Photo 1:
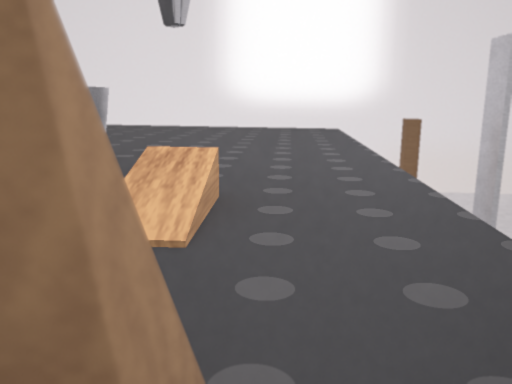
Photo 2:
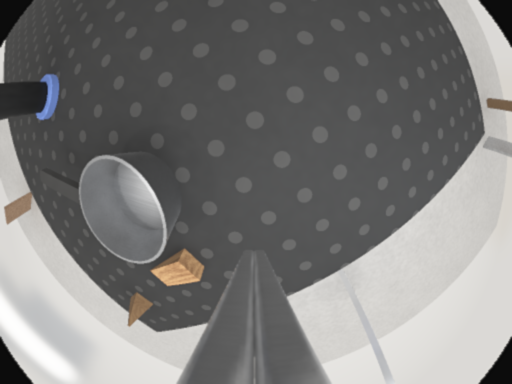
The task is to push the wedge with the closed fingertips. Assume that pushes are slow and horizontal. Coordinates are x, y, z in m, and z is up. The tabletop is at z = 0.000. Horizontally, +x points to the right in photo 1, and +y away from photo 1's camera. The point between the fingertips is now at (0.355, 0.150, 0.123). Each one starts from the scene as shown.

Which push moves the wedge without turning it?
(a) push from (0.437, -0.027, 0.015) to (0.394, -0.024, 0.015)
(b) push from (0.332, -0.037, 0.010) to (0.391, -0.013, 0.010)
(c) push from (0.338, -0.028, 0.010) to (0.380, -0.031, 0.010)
(c)

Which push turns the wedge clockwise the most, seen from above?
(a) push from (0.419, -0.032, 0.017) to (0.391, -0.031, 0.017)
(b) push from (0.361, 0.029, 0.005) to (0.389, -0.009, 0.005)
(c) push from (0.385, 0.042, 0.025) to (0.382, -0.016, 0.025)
(b)

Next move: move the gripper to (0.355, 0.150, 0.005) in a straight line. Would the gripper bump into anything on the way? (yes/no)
no

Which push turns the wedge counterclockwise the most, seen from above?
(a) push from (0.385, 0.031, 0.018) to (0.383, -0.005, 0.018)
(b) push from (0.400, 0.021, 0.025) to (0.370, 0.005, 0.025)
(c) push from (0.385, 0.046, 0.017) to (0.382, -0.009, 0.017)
(b)

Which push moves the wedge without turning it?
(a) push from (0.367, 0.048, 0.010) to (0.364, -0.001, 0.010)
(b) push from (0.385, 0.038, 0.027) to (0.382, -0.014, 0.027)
(b)
